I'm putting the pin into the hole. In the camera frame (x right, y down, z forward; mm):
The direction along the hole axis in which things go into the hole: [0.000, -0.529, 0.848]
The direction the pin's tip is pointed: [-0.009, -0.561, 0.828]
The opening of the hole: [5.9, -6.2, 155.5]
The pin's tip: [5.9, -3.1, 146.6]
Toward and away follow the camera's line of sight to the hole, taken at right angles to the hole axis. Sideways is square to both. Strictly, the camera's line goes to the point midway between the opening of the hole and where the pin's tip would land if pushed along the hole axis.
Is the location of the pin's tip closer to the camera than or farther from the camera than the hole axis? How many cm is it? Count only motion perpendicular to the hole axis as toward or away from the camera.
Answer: 0.21 cm closer
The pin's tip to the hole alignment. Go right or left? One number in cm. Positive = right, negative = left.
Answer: -0.01
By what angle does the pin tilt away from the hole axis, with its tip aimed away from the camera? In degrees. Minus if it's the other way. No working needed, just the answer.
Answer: -2
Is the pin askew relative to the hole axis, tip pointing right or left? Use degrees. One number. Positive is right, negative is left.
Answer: 0
